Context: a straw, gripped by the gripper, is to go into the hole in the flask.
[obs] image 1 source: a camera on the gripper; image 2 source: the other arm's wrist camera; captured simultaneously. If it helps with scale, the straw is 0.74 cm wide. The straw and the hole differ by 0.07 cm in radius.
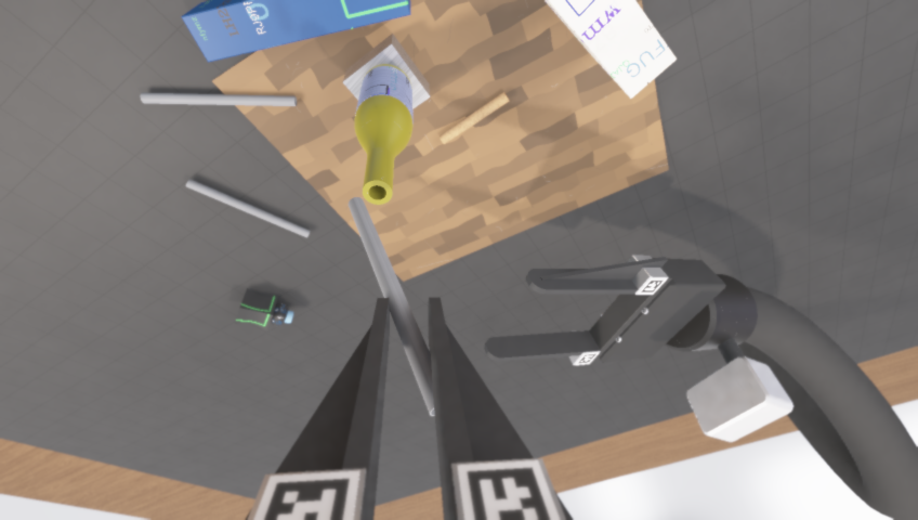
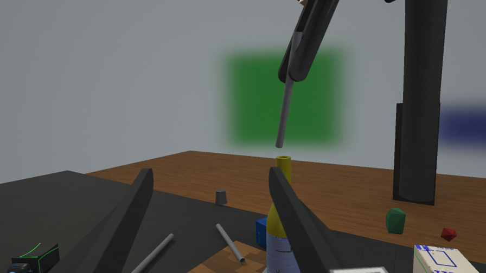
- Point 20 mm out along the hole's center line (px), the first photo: (375, 218)
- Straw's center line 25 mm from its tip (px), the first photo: (369, 236)
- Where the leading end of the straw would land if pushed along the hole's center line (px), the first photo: (357, 191)
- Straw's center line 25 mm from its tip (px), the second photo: (282, 123)
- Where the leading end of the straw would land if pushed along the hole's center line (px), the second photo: (278, 155)
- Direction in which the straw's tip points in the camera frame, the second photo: [-0.09, 0.91, 0.41]
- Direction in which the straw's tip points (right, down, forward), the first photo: [-0.40, -0.65, 0.65]
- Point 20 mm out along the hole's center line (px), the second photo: (283, 136)
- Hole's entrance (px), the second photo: (283, 157)
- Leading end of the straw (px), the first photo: (356, 203)
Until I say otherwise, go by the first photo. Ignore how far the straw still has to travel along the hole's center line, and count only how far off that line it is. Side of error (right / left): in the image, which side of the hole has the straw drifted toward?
Left
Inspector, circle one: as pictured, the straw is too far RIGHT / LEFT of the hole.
Left
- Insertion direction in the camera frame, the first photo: [-0.08, -0.69, 0.72]
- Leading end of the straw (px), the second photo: (278, 146)
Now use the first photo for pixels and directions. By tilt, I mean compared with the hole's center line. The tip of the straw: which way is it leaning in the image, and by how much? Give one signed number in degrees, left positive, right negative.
18°
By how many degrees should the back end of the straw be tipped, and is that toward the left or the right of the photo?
18°, toward the left.
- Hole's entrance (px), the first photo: (377, 192)
